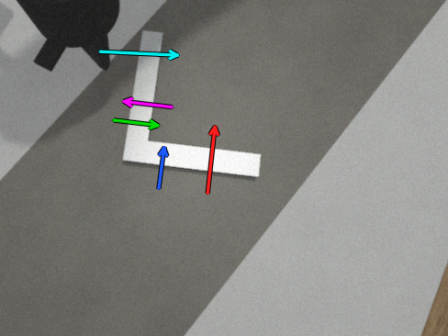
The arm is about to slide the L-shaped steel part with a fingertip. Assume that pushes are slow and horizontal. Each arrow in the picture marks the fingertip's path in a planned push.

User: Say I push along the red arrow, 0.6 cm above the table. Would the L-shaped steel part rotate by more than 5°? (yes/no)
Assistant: yes
